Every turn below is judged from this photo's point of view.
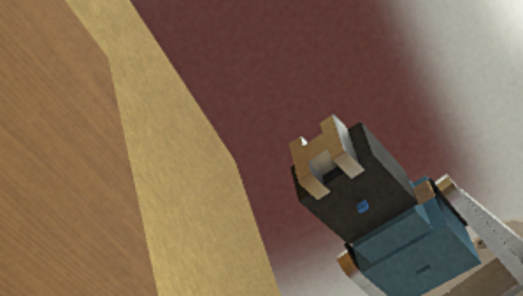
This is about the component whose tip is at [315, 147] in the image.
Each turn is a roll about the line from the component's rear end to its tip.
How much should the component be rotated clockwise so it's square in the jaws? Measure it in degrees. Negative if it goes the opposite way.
-8.6
